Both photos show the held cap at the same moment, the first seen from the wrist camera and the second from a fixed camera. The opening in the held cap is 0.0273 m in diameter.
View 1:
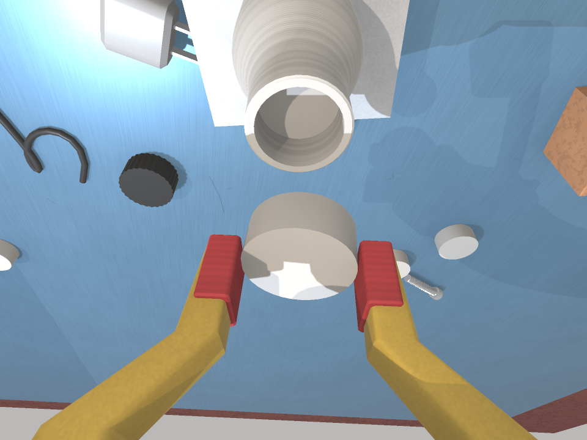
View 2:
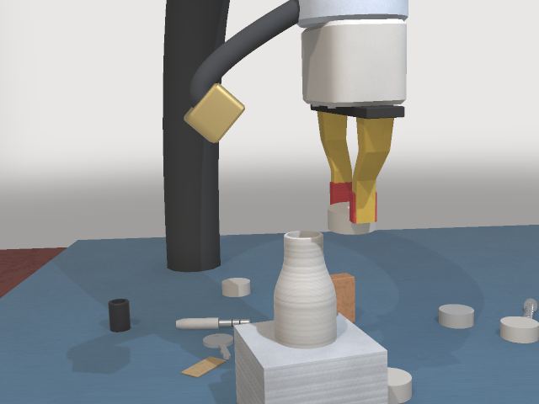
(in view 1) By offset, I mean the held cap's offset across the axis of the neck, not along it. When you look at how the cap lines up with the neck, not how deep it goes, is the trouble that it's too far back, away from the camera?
Yes
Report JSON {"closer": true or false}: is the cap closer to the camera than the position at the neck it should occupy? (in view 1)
{"closer": false}
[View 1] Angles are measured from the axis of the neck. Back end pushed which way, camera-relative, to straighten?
Away from the camera.
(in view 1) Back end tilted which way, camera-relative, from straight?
Toward the camera.
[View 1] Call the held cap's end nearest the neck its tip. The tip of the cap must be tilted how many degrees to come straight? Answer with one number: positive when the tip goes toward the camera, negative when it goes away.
+2°
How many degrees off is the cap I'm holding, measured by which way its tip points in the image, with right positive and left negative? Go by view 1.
6°
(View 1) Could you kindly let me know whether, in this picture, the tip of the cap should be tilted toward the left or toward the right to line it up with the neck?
The tip should be tilted toward the left.
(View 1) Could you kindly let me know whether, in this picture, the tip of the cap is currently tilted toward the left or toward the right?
The tip is tilted toward the right.
